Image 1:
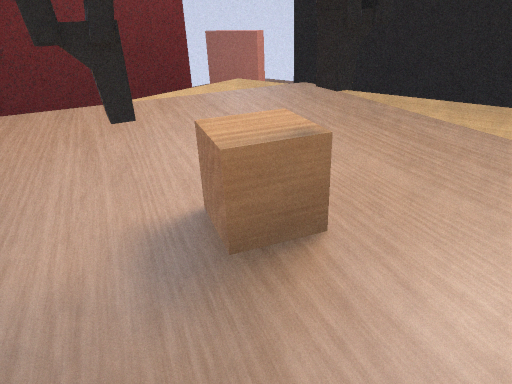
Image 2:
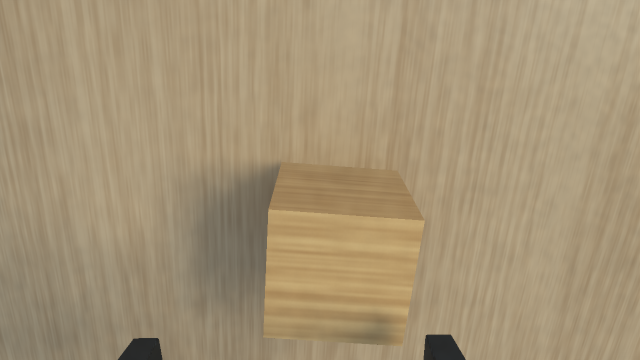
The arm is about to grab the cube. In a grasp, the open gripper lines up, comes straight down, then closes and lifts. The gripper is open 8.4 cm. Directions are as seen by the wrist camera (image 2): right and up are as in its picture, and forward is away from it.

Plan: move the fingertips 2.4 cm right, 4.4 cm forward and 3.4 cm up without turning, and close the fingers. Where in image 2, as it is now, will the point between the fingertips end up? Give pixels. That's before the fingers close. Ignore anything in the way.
[355, 232]

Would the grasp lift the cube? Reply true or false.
true

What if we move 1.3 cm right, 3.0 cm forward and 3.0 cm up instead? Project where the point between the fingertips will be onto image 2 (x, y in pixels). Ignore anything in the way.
[330, 248]

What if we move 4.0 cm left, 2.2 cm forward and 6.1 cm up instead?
[190, 167]

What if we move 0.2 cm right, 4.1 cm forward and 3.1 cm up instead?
[304, 242]

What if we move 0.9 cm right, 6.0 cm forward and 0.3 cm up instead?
[321, 295]

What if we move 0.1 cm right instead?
[294, 357]

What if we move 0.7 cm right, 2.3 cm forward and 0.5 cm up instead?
[316, 318]

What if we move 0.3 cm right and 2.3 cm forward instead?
[304, 330]
